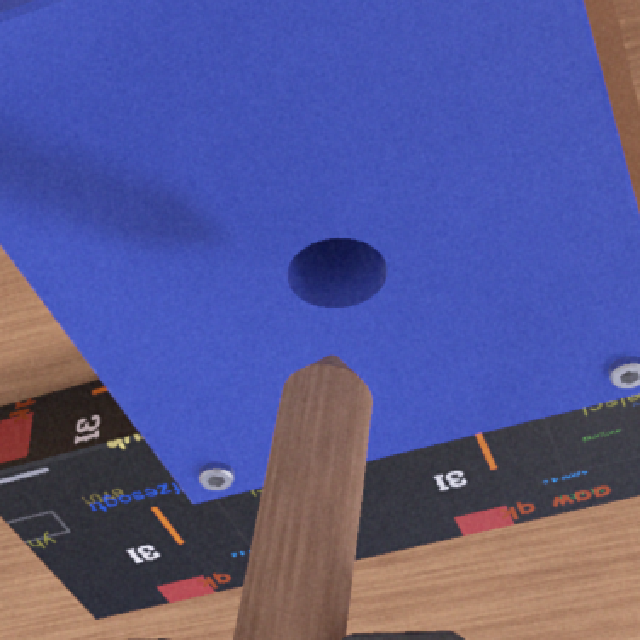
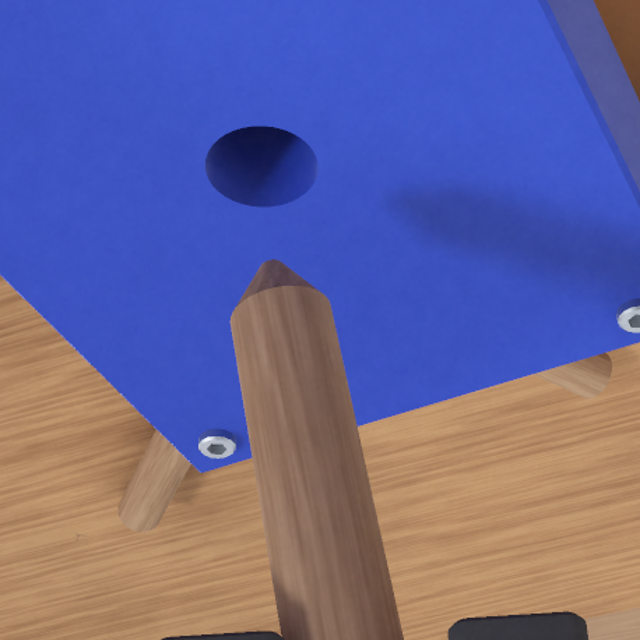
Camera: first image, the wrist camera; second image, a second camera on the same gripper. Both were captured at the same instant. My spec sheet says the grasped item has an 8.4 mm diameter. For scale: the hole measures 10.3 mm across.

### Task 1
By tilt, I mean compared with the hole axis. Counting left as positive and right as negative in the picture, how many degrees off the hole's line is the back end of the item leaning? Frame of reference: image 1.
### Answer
9°
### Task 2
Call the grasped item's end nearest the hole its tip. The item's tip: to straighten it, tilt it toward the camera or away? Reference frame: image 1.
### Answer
Toward, by 9°.
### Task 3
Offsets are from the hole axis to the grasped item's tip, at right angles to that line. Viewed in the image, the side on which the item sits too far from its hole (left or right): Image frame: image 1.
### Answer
Left
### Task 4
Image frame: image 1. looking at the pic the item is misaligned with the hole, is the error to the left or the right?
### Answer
to the left
